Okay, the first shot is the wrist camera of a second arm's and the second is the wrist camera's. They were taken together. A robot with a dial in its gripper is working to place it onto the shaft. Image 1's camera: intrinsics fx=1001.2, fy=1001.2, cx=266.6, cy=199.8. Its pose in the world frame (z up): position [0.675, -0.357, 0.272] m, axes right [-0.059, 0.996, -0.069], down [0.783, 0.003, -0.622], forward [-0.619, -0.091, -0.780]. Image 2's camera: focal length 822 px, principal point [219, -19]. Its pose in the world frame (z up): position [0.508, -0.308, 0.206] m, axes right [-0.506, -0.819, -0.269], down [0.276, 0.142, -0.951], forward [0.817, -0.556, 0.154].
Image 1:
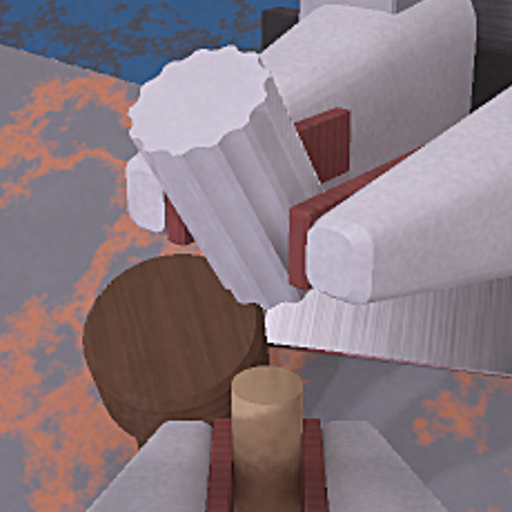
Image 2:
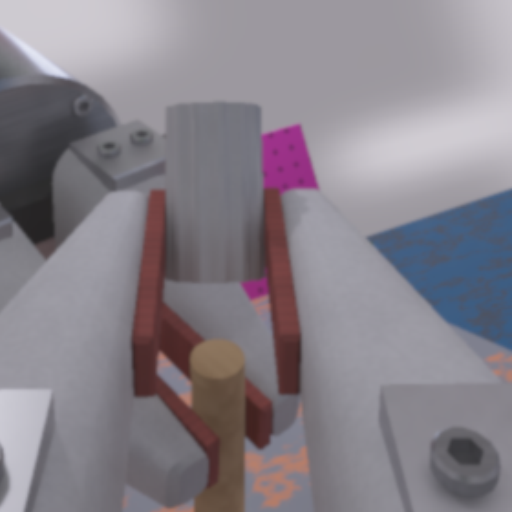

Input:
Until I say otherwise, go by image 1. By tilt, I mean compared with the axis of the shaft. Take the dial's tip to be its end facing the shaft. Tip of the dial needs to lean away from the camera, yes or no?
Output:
No
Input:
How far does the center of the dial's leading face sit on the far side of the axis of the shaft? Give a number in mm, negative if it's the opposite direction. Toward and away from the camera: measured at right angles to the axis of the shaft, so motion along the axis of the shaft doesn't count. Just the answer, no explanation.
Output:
1.6
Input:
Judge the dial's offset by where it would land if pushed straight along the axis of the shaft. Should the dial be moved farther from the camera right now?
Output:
No
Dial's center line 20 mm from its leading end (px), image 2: [213, 133]
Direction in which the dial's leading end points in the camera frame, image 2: [0.01, 0.97, -0.26]
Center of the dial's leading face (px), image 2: [215, 278]
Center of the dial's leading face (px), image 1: [281, 254]
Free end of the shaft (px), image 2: [217, 358]
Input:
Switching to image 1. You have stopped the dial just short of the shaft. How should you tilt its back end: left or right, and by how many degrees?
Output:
Right, 19°
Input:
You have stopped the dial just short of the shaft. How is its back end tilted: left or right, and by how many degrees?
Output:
Left, 19°
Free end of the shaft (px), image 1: [267, 384]
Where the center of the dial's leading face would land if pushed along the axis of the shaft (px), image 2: [216, 368]
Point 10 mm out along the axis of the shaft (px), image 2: [216, 300]
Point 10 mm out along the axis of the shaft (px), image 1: [267, 305]
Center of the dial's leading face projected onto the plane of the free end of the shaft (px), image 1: [280, 377]
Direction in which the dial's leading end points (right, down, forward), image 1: [0.33, 0.64, 0.70]
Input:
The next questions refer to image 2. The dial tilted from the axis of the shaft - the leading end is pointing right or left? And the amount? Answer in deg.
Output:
0°
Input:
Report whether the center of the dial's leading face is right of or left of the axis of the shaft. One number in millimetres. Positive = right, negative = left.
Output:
-0.2
